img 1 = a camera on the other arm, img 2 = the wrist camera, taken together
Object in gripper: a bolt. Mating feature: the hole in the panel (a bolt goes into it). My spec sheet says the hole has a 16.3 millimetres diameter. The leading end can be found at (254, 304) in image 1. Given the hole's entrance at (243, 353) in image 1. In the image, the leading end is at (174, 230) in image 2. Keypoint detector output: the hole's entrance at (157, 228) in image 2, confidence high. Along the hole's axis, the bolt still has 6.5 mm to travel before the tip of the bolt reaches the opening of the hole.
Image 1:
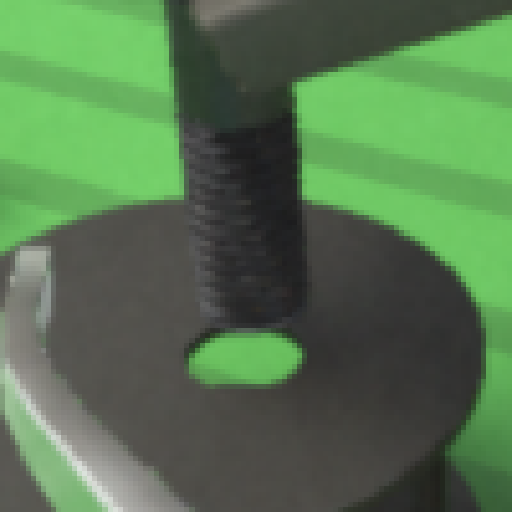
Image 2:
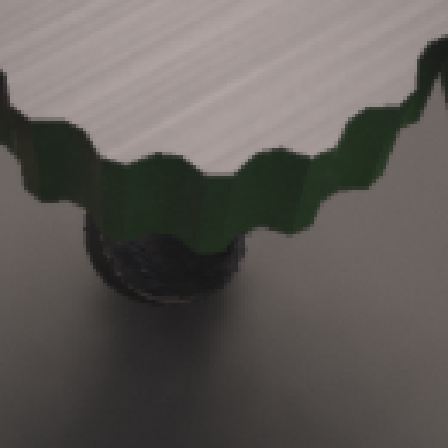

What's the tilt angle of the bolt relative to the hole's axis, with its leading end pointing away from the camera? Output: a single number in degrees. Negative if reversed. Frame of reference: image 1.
0.0

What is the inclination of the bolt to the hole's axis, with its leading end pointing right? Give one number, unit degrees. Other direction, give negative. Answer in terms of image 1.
0.0

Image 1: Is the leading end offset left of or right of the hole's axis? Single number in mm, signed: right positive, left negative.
2

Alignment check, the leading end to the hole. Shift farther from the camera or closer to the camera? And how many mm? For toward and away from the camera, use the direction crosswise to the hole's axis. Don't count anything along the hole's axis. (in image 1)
closer, 2 mm

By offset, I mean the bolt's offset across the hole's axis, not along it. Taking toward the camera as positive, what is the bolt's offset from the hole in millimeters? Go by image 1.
-2 mm

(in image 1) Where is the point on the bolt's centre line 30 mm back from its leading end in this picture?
(236, 111)

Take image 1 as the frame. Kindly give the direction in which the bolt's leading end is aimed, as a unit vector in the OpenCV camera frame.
[0.08, 0.85, 0.52]

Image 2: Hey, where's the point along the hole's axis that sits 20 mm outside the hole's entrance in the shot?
(160, 162)

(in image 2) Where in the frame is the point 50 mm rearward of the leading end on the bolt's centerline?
(191, 24)

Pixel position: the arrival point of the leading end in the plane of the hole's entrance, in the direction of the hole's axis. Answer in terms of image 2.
(172, 250)

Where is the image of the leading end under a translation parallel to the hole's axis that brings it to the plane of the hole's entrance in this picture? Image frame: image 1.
(257, 342)

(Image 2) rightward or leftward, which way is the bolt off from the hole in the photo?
rightward
